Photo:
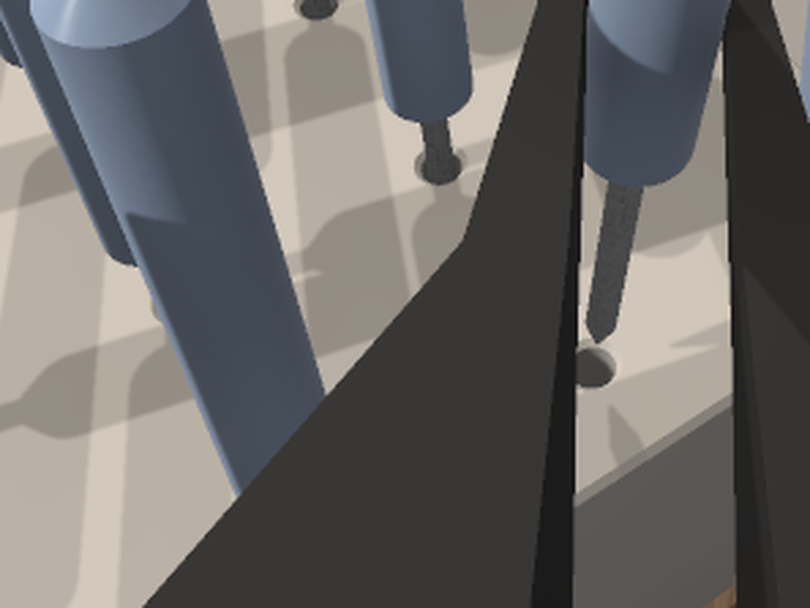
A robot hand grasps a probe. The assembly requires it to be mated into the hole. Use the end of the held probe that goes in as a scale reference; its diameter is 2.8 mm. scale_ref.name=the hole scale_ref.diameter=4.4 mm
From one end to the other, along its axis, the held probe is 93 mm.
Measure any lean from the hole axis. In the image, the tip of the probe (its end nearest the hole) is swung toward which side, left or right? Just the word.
left
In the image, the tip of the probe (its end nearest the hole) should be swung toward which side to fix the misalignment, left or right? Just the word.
right
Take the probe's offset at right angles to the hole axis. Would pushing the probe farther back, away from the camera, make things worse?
No
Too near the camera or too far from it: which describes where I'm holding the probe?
Too near the camera.
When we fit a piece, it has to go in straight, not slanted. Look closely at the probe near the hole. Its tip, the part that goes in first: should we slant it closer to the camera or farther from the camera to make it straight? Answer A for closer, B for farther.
A
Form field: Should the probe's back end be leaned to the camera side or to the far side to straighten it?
The back end should be leaned 7° to the far side.
